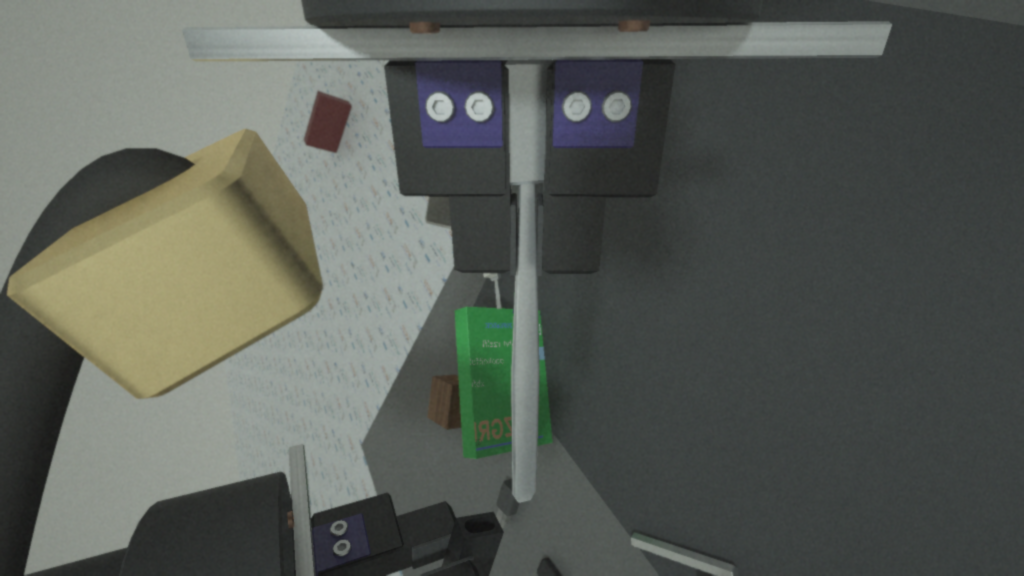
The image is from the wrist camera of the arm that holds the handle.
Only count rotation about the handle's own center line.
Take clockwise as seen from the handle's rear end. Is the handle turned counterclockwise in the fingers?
Yes
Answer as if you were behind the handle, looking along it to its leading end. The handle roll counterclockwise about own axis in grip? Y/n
Yes
